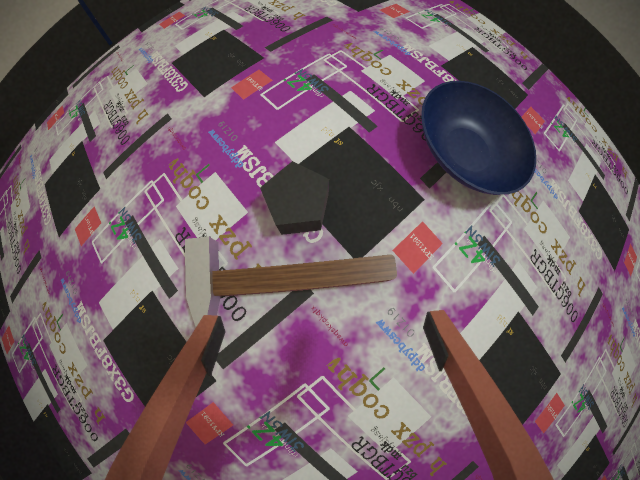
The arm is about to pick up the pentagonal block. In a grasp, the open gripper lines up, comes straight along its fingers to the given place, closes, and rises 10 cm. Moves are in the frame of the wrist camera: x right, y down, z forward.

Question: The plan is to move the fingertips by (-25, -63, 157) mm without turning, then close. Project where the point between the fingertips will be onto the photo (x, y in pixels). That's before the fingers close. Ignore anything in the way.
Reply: (297, 219)

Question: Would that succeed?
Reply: Yes
